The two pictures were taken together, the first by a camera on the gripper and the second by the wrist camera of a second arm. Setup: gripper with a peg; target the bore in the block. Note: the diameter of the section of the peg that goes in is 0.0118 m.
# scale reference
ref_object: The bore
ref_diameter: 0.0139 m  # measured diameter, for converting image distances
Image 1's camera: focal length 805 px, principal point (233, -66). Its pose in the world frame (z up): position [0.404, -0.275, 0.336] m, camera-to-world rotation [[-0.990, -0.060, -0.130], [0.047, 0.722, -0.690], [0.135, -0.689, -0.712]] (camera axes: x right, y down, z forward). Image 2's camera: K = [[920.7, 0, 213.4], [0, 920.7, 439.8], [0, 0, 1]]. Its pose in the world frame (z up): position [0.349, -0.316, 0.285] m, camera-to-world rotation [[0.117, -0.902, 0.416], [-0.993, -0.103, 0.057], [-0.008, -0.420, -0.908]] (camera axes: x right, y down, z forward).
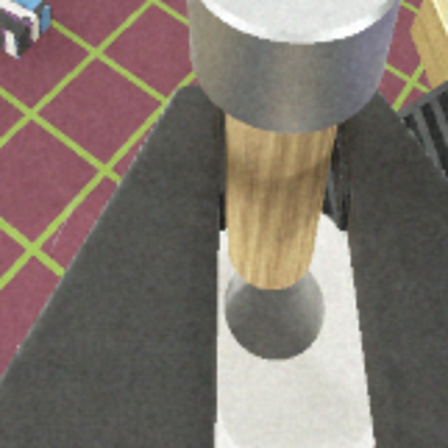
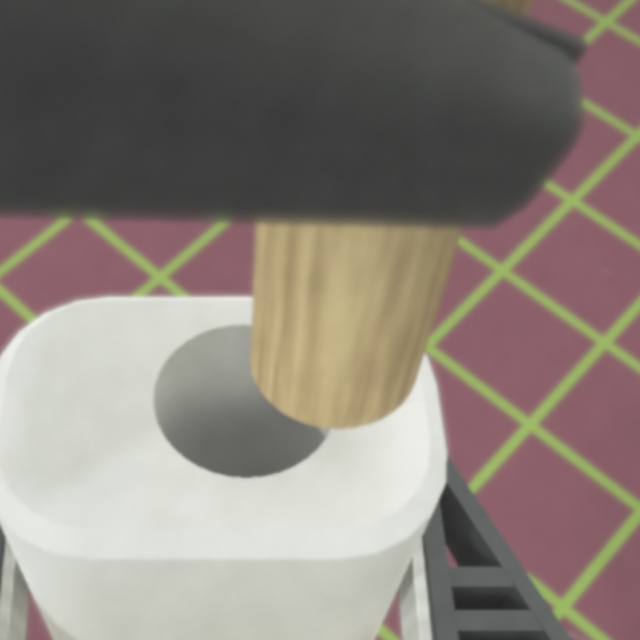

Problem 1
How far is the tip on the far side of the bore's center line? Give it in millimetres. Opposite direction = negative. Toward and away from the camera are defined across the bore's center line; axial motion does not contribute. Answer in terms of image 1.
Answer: 6
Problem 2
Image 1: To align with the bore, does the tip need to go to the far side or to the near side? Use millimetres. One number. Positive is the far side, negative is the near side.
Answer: -6
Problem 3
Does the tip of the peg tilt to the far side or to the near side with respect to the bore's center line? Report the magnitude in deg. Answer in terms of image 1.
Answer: far side, 1°
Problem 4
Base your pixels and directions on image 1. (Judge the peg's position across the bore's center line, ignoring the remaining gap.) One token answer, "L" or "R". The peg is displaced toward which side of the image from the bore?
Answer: L
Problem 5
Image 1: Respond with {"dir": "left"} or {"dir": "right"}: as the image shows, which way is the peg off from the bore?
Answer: {"dir": "left"}
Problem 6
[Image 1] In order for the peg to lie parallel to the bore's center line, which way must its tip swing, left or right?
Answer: left
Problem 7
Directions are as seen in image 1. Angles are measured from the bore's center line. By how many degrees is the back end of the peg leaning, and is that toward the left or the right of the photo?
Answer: 2°, toward the left.
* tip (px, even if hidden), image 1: (270, 249)
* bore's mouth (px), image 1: (274, 305)
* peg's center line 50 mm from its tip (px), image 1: (288, 37)
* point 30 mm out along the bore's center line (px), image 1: (292, 208)
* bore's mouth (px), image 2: (244, 397)
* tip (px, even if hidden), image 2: (331, 372)
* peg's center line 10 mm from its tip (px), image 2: (347, 276)
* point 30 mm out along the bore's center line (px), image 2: (263, 47)
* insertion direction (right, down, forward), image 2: [0.00, 0.51, 0.86]
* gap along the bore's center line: 4 mm
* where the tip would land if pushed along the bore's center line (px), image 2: (325, 401)
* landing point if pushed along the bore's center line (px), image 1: (268, 260)
